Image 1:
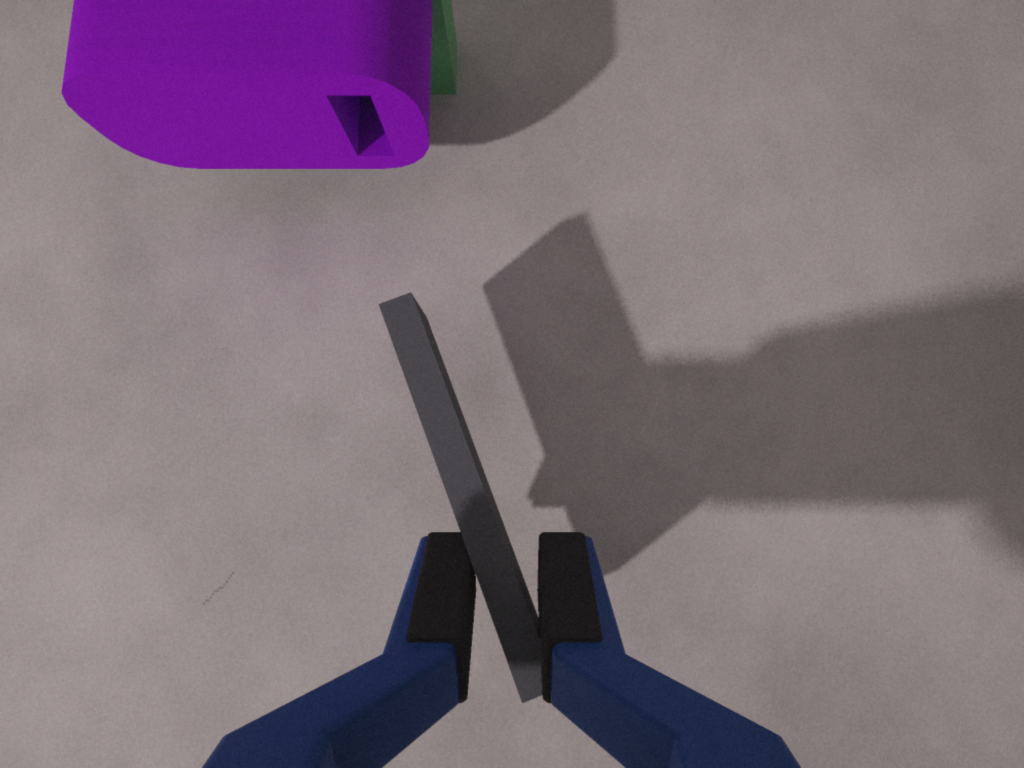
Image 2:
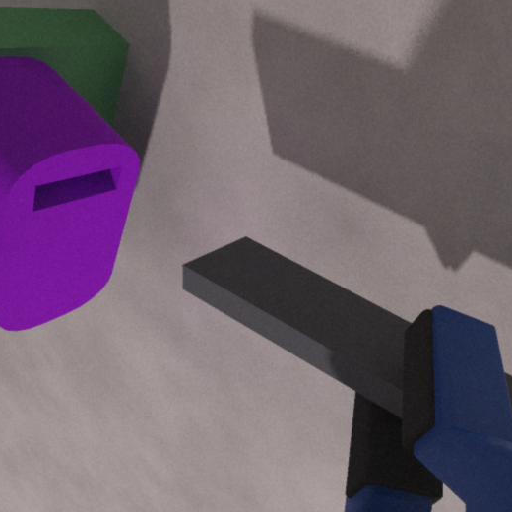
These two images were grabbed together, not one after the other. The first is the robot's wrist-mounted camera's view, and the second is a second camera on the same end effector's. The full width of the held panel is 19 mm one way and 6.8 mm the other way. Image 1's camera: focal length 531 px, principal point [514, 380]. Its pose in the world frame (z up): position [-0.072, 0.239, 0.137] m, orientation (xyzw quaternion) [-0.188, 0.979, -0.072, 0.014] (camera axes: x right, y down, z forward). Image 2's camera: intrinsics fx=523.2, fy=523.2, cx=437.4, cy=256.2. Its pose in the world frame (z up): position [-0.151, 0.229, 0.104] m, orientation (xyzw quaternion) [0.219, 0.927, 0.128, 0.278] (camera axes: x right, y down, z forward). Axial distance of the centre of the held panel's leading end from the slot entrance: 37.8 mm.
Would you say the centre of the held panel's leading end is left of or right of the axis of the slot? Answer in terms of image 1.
right

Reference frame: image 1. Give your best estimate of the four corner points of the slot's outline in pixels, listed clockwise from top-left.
[326, 95], [370, 95], [394, 156], [357, 156]

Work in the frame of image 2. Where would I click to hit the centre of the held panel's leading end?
[215, 261]

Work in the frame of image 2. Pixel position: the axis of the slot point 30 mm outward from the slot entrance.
[160, 271]

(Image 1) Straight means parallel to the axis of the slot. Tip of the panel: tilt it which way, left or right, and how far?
20° to the right

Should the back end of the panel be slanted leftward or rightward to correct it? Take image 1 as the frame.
It should be slanted leftward.

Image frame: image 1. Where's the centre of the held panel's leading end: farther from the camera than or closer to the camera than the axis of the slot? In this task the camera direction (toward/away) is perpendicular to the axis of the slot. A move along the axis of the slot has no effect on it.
farther

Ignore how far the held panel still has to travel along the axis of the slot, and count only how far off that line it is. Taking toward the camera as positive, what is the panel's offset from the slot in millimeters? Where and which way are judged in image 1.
-5 mm

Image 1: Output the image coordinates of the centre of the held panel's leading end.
[404, 310]

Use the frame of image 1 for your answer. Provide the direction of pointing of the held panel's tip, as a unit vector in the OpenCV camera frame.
[-0.36, -0.93, 0.12]

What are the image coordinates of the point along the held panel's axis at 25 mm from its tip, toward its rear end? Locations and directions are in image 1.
[444, 419]

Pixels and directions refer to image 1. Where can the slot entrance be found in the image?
[363, 128]

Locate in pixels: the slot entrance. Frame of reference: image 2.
[79, 187]

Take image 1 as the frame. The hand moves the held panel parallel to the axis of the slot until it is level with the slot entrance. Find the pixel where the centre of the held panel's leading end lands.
[409, 147]

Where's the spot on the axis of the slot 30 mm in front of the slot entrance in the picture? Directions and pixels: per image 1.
[357, 264]

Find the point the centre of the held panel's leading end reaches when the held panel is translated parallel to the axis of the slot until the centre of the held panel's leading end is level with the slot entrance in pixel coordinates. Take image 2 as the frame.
[112, 156]

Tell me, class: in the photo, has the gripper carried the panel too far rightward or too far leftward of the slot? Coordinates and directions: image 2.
It has carried it too far rightward.

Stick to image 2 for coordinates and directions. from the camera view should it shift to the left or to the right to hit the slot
to the left

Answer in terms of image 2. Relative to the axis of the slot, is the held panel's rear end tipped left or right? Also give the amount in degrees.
12 degrees right

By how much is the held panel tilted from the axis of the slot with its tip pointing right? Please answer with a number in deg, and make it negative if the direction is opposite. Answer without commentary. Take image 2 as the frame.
-12
